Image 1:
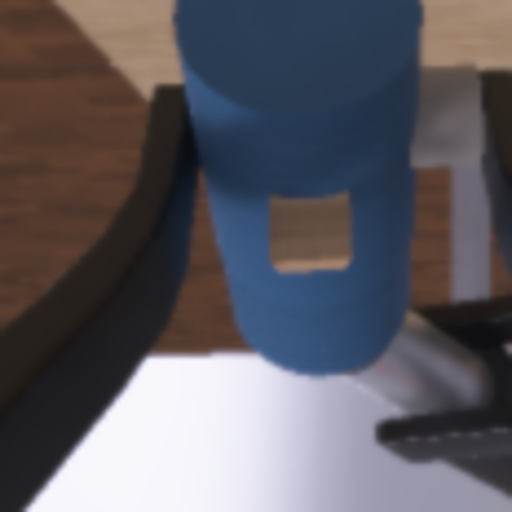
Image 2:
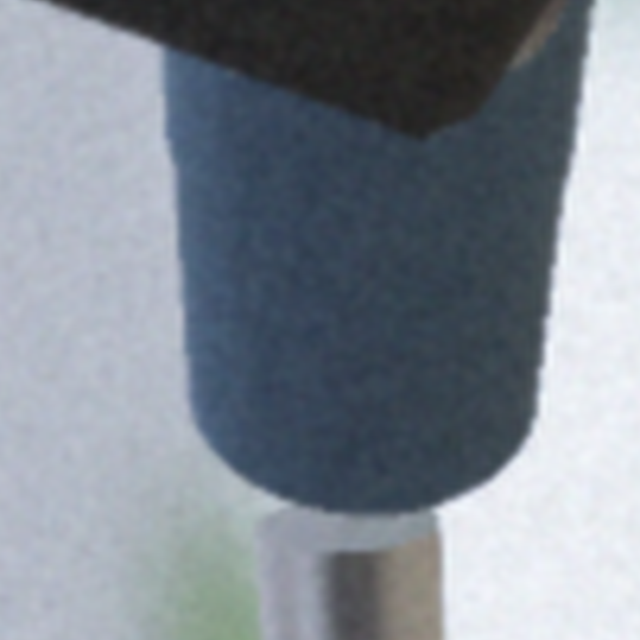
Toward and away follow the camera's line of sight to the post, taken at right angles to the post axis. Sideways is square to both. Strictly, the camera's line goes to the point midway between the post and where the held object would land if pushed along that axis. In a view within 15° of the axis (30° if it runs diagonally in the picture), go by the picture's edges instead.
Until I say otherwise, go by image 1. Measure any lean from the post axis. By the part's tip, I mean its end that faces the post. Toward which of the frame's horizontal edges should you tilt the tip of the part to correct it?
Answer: Toward the top edge
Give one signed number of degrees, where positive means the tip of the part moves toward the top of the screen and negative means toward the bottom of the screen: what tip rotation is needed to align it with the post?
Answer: 20
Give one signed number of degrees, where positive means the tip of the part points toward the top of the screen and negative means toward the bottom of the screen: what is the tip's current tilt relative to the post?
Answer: -20
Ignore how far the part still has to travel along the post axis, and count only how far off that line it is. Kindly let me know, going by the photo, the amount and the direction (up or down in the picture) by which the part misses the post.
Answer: Up, 1.4 mm
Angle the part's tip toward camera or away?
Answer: toward
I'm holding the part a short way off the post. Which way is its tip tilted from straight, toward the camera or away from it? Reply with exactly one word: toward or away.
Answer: away
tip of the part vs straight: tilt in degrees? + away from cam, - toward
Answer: +23°
